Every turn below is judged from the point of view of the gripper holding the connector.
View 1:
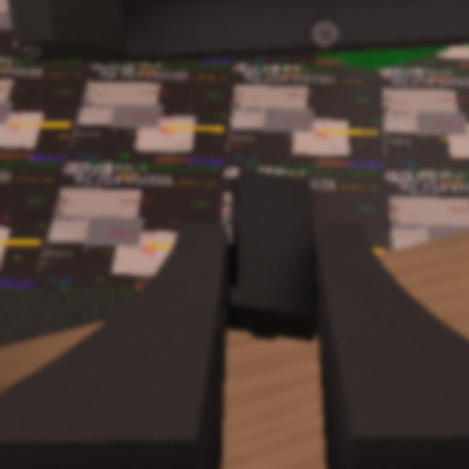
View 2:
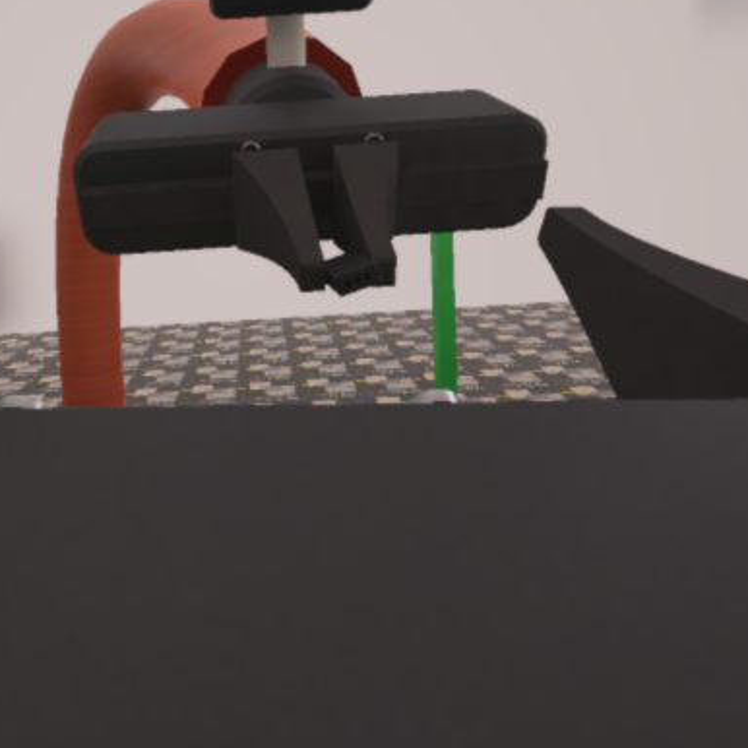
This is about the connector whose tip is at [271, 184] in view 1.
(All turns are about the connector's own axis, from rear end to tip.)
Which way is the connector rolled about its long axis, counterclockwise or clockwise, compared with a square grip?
clockwise
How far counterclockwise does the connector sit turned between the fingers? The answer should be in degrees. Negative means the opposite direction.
-16.3
